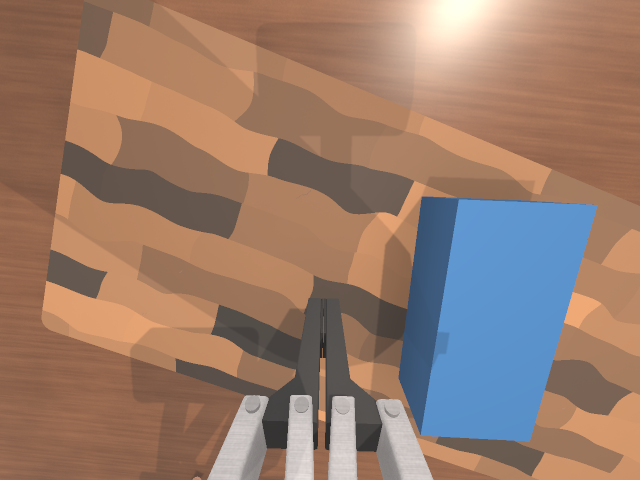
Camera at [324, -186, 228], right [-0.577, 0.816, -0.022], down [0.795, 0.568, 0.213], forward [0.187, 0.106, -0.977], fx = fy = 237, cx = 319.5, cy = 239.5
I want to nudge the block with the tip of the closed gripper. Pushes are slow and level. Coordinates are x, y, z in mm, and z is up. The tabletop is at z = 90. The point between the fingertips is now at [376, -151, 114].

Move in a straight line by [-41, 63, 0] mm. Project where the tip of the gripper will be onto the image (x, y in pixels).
[467, 317]

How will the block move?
It slides along with almost no turn.

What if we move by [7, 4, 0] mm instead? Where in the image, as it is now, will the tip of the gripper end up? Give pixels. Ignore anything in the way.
[322, 324]

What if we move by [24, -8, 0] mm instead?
[286, 335]
